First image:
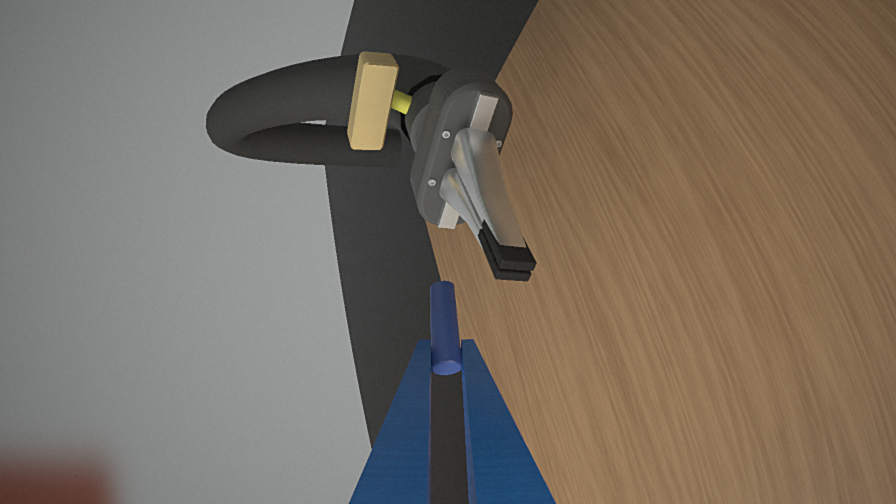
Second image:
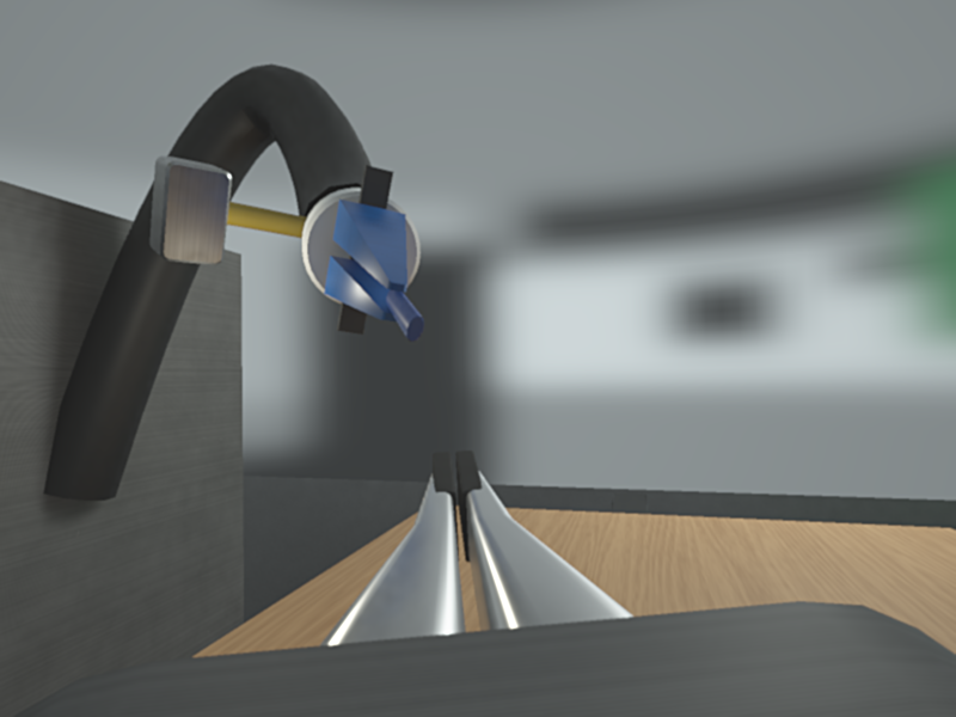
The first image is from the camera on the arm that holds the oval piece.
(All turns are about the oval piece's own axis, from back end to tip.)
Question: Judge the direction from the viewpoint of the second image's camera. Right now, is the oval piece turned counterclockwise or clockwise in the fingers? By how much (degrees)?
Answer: clockwise, 7 degrees

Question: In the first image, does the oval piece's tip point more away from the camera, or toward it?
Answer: away

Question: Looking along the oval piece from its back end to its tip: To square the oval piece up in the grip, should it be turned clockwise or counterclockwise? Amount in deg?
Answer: clockwise, 7 degrees
